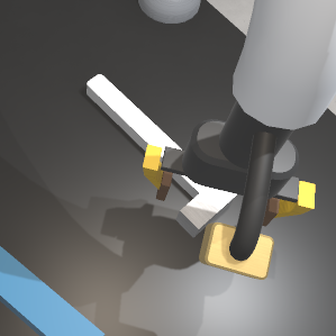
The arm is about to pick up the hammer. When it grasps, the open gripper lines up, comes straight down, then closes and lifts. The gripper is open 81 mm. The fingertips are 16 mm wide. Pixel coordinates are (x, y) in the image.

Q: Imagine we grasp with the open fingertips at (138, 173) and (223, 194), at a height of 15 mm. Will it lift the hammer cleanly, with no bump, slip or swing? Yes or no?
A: No
